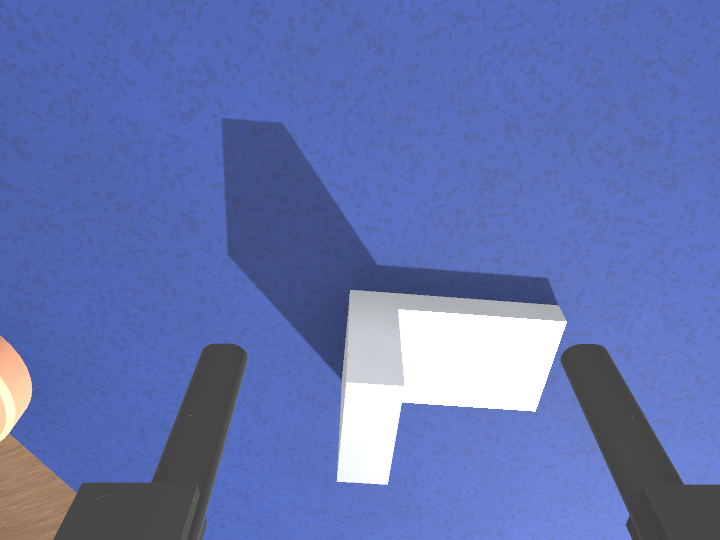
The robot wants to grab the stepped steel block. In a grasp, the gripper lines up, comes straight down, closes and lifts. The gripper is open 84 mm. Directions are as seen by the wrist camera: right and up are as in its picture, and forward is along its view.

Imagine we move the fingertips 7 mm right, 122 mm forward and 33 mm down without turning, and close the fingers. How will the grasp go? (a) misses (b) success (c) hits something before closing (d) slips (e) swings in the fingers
b
